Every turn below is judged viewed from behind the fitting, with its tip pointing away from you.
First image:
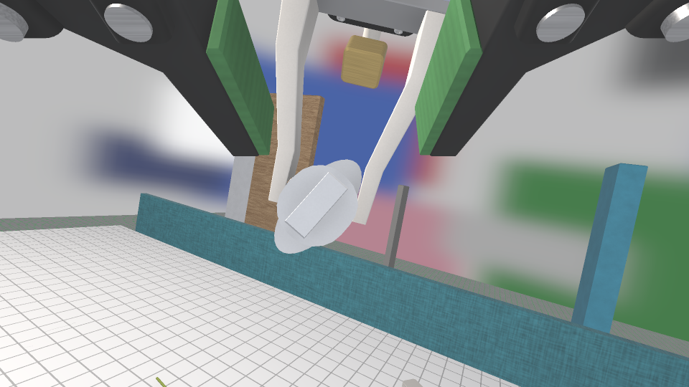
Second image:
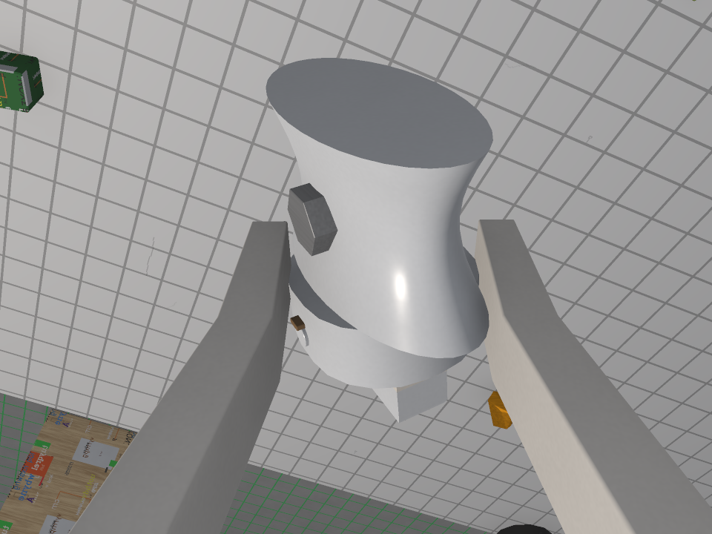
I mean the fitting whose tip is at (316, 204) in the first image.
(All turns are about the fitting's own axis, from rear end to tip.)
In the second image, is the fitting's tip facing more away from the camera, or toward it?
away
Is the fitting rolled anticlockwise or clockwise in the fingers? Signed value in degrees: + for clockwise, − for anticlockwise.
-27
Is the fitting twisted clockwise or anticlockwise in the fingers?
anticlockwise
